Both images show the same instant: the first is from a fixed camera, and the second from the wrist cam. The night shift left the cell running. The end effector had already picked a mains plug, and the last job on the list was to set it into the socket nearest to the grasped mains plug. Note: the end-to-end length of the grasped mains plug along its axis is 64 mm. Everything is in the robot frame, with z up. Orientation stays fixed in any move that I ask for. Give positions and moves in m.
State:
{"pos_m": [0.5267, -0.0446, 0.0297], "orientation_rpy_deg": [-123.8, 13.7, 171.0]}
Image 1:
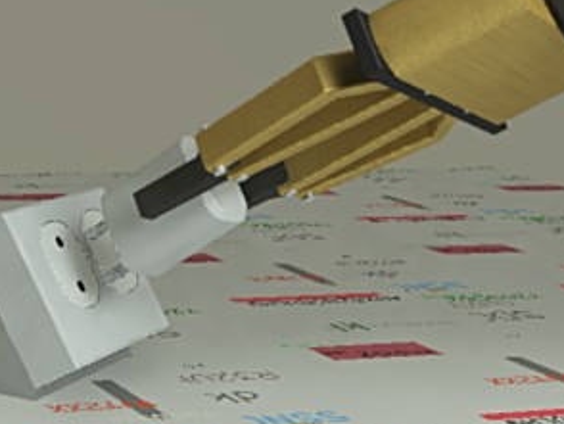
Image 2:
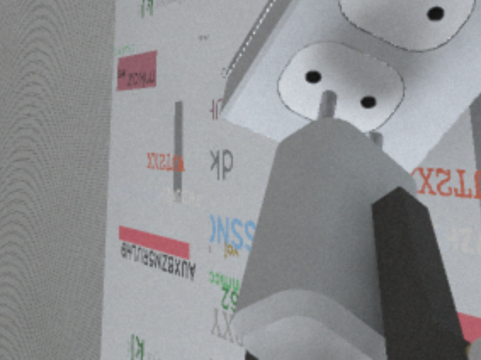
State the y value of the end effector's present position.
-0.0446
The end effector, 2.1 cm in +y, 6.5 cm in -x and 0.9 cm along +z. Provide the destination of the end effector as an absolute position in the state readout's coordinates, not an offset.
[0.4617, -0.0236, 0.0387]
